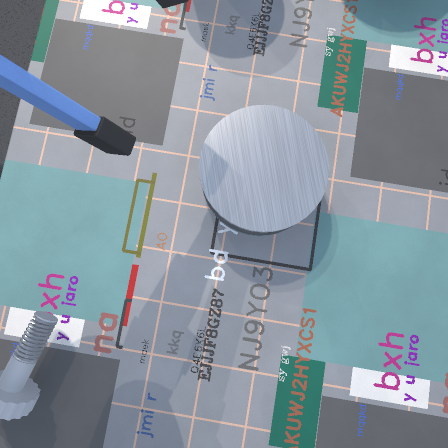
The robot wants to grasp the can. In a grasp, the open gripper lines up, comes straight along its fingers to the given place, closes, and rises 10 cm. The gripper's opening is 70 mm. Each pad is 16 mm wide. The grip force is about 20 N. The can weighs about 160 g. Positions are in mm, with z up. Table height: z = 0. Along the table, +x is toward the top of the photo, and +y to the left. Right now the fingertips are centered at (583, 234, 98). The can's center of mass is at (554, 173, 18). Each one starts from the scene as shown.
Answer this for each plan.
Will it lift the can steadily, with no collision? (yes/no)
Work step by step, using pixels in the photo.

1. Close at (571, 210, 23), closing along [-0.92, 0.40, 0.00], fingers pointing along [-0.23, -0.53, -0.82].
Open fingertips: (186, 193) and (227, 103)
Their height above the table: 23 mm
Way in: clear.
The fingers overlap it by 11 mm from their tips.
They meet a corner or a slope.
That's too steep for friction to hold.
Answer: no

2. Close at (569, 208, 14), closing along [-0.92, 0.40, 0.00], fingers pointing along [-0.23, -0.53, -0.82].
Open fingertips: (191, 197) and (230, 111)
Their height above the table: 14 mm
Way in: clear.
The fingers overlap it by 17 mm from their tips.
They meet a corner or a slope.
That's too steep for friction to hold.
Answer: no
